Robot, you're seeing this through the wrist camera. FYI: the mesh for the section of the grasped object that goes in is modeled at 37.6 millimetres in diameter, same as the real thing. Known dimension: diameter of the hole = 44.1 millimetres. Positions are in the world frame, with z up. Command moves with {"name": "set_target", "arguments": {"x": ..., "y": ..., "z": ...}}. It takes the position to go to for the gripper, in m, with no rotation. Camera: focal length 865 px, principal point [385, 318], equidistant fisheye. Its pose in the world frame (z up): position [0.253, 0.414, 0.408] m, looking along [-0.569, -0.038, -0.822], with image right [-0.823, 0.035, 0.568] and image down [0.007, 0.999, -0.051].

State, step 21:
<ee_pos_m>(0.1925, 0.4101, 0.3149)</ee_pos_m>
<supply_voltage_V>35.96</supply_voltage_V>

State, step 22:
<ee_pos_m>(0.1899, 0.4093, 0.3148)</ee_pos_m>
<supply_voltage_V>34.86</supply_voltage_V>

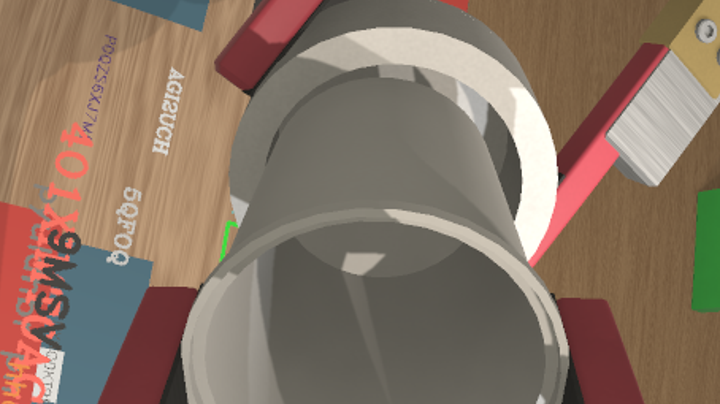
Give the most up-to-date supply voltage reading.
34.86 V
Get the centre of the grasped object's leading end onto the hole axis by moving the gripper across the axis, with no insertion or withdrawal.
{"name": "set_target", "arguments": {"x": 0.1878, "y": 0.4106, "z": 0.3152}}
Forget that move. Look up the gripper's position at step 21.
(0.1925, 0.4101, 0.3149)
